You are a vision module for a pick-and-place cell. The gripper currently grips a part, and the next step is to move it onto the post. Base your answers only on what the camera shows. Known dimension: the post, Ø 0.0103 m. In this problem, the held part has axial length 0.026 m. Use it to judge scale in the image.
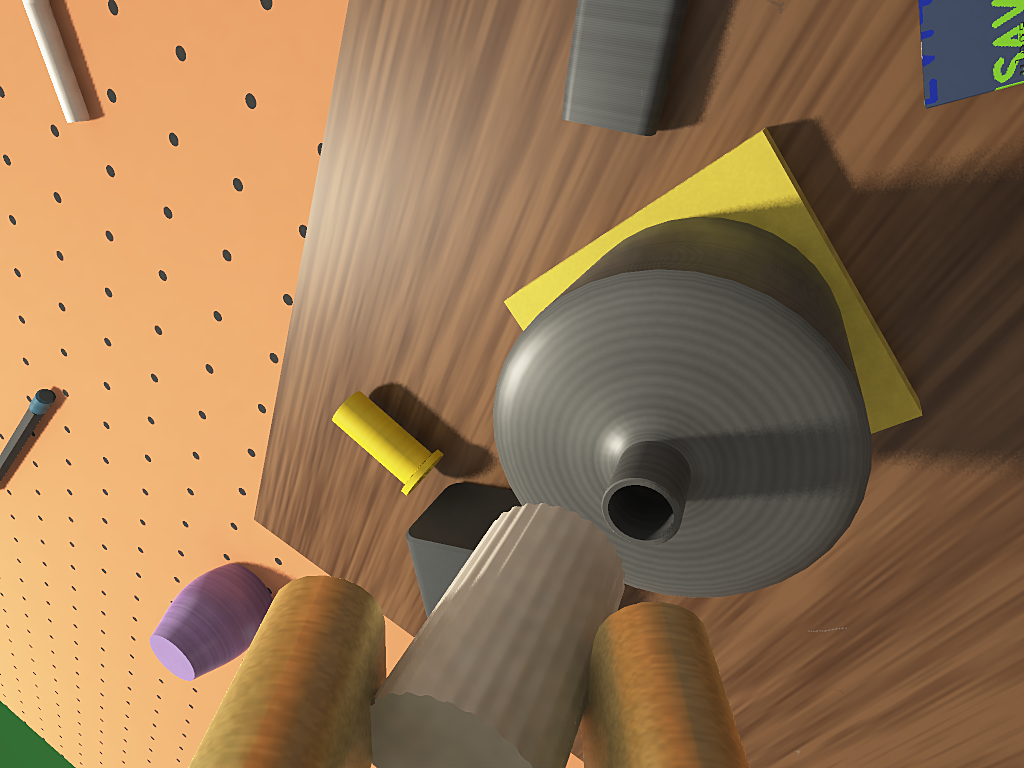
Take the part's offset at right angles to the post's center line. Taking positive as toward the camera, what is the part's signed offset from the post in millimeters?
-3.2 mm
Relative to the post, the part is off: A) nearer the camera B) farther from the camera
B
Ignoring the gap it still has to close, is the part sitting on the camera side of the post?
No
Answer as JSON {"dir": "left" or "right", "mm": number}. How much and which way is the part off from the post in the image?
{"dir": "left", "mm": 7.2}
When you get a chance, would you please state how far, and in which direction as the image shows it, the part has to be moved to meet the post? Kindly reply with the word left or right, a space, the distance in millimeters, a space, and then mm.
right 7.2 mm
